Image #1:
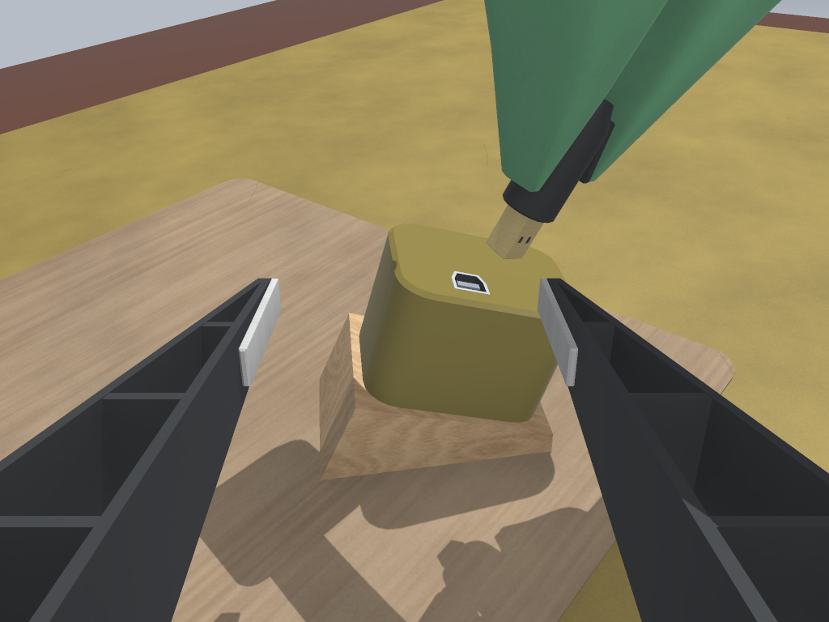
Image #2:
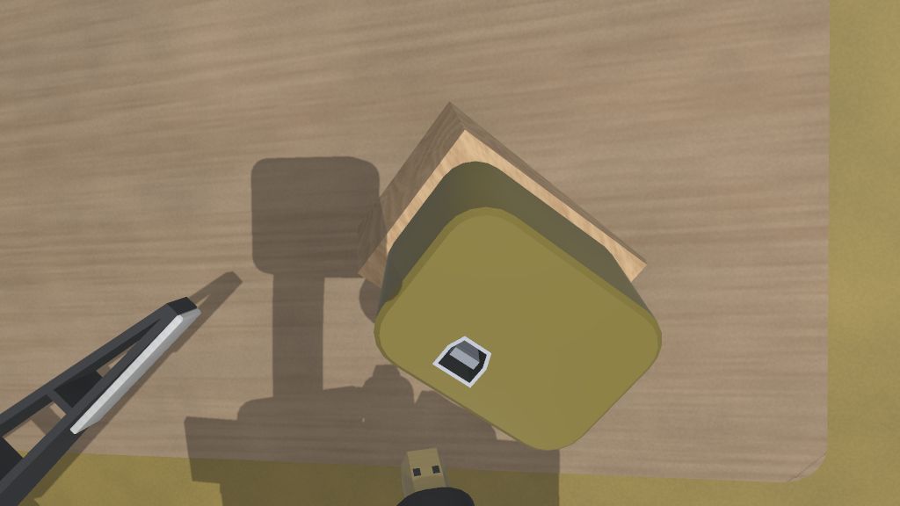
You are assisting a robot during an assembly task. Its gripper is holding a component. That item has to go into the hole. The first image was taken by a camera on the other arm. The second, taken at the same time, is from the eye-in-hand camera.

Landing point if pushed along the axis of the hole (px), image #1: [478, 311]

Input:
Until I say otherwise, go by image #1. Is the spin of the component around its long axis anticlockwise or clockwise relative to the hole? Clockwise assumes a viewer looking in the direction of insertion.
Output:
Anticlockwise
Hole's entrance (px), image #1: [469, 282]
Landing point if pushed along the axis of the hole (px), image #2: [423, 406]
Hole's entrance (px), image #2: [464, 360]
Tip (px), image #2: [421, 463]
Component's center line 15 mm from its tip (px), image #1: [533, 198]

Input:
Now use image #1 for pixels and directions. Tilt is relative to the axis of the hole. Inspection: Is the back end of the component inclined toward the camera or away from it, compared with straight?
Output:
The back end is inclined 6.4° away from the camera.

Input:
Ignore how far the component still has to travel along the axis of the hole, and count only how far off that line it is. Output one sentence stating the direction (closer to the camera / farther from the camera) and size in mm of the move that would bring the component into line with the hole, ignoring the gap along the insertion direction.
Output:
Move it 13.7 mm farther from the camera.

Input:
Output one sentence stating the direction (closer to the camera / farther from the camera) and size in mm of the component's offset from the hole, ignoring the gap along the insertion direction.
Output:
The component is 13.7 mm closer to the camera.
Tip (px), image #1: [502, 250]
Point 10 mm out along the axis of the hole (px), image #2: [466, 386]
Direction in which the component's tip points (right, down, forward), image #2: [-0.20, -0.44, 0.88]

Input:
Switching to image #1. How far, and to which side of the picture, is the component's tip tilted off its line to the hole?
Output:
9.5° to the left
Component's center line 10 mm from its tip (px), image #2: [430, 503]

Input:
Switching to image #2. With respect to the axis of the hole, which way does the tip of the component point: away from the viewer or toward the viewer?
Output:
Toward

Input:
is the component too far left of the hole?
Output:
yes
